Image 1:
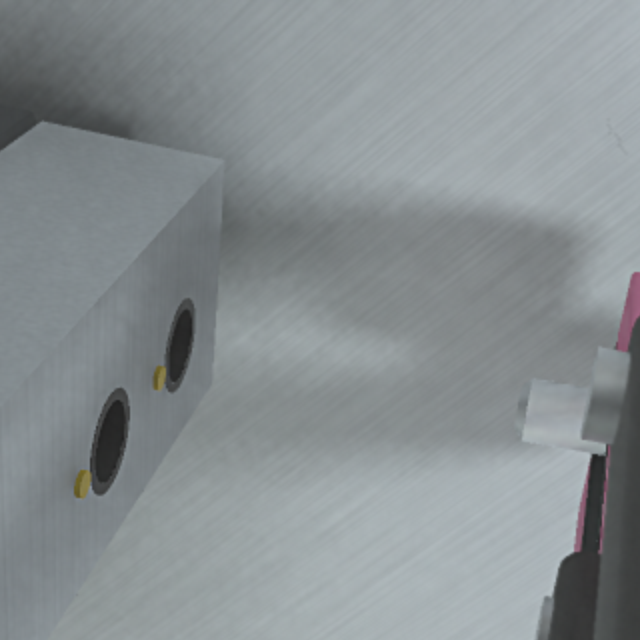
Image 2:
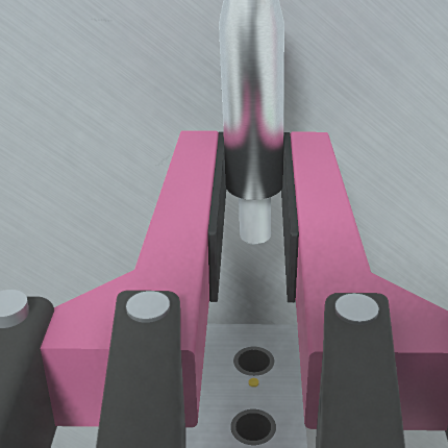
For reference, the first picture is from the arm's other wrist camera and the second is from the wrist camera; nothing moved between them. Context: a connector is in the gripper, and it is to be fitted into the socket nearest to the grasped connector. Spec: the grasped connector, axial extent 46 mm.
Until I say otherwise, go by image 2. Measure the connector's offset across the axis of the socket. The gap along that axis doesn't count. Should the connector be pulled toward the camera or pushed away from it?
pulled

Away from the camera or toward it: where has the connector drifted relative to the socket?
Away from it

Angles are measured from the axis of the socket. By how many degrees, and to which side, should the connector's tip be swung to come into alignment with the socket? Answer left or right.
1.5 degrees, left

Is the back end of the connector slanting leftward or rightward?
It slants leftward.
